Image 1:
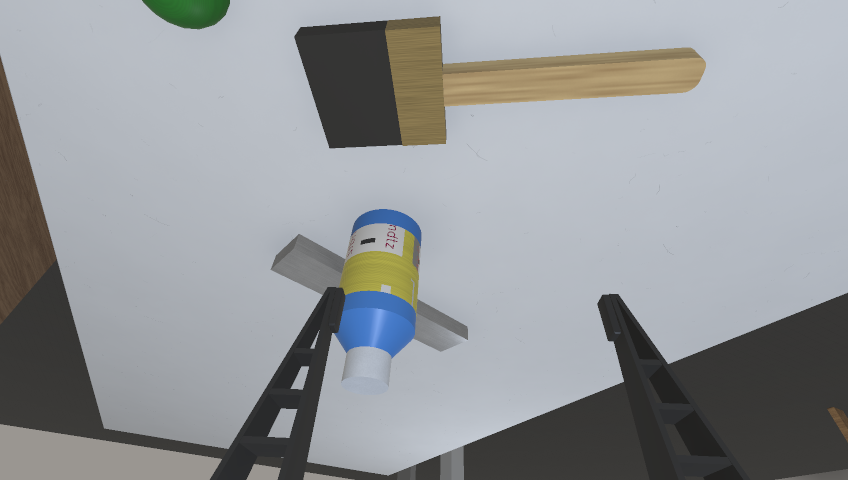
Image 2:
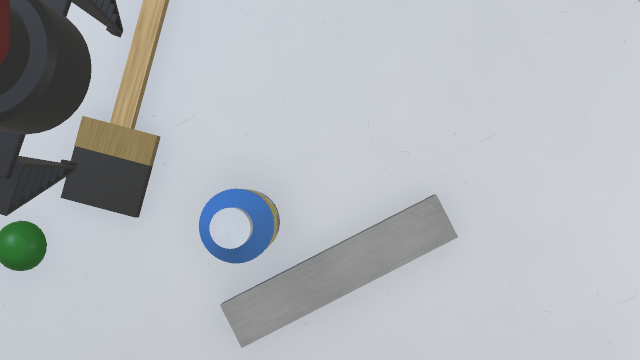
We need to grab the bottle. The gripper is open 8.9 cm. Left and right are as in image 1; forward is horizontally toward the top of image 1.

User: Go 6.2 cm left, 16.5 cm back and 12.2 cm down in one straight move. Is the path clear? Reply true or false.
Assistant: false
